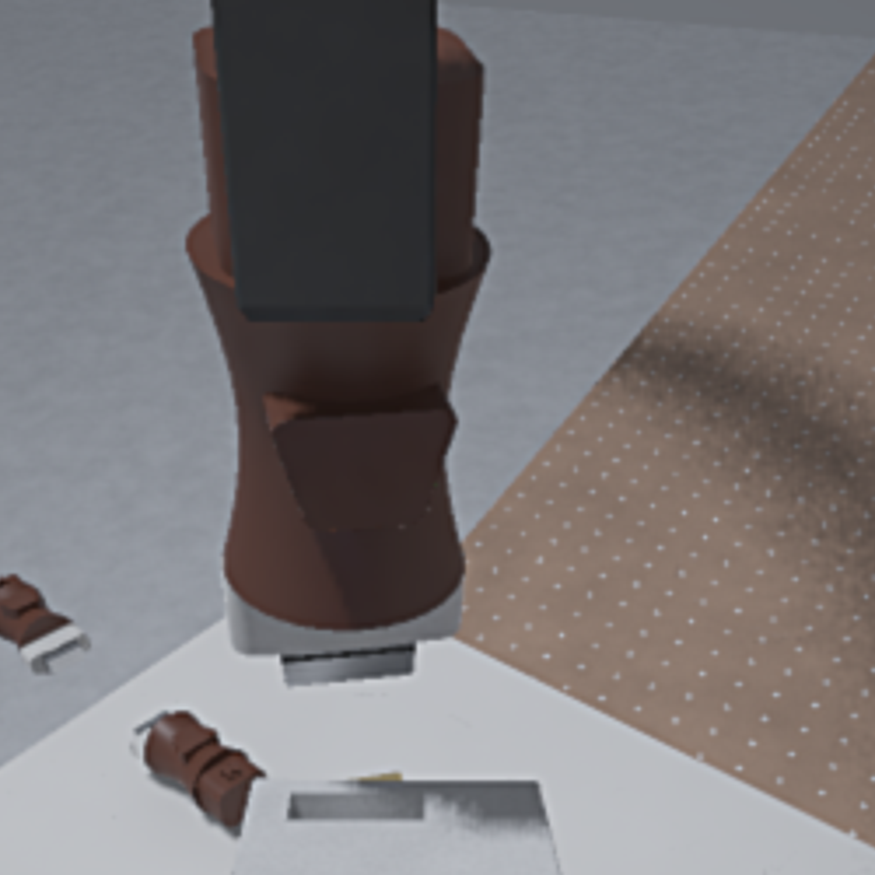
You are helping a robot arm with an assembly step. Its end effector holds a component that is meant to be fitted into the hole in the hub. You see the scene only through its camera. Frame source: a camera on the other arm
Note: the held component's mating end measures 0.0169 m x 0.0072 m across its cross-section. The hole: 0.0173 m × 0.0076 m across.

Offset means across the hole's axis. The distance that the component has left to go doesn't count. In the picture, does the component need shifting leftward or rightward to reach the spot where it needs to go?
It needs shifting rightward.
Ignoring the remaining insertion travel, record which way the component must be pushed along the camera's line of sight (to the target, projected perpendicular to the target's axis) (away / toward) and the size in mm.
Toward, 14.8 mm
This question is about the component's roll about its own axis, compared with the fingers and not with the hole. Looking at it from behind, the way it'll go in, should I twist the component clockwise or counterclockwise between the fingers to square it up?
clockwise
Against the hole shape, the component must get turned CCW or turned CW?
CW
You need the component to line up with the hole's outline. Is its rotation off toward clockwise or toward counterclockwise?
It's off toward counterclockwise.
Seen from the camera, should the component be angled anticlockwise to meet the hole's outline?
No
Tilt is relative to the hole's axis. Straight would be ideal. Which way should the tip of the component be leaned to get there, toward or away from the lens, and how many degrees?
Toward the lens, 16°
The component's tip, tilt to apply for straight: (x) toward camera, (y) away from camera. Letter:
x
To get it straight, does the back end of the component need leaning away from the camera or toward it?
Away from the camera
